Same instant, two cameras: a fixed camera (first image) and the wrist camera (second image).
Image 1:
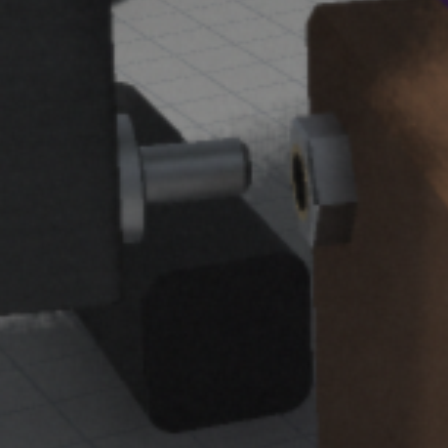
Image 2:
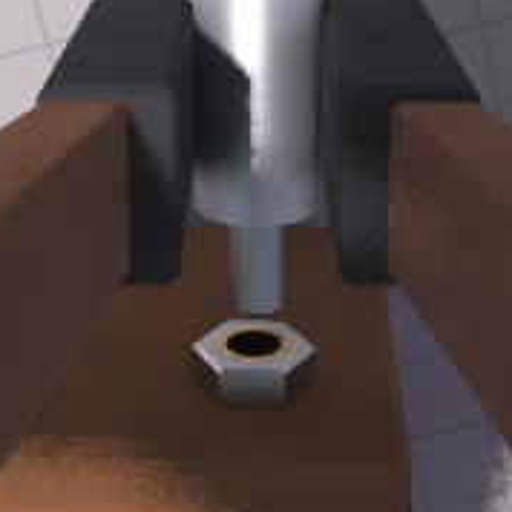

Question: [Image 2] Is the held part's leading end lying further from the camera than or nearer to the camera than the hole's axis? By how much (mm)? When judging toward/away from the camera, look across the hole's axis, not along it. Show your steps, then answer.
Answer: Image 2: leading end at (256, 308), hole at (253, 343)
Image 1: leading end at (247, 165), hole at (299, 182)
Let g be the gap along the axis, d the offset away from image 2's camera, and s the offset to the right in image 2
s ≈ 0.3 mm
In image 2 it looks 3.3 mm out along the axis: 0.89 g + 0.46 d = 3.3
In image 1 it looks -2.1 mm across the axis (down is positive): 0.94 d - 0.34 s = -2.1
Solving: g = 4.8 mm, d = -2.1 mm
Answer: nearer, 2.1 mm
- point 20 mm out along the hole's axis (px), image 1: (90, 204)
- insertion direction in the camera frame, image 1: [0.99, -0.11, 0.10]
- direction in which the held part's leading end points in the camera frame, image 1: [0.99, -0.11, 0.10]
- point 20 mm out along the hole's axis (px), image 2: (254, 155)
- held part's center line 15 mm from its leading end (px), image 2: (256, 163)
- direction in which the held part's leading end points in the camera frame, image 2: [0.00, 0.98, 0.22]
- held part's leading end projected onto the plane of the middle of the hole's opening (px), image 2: (256, 354)
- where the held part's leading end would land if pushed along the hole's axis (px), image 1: (298, 159)
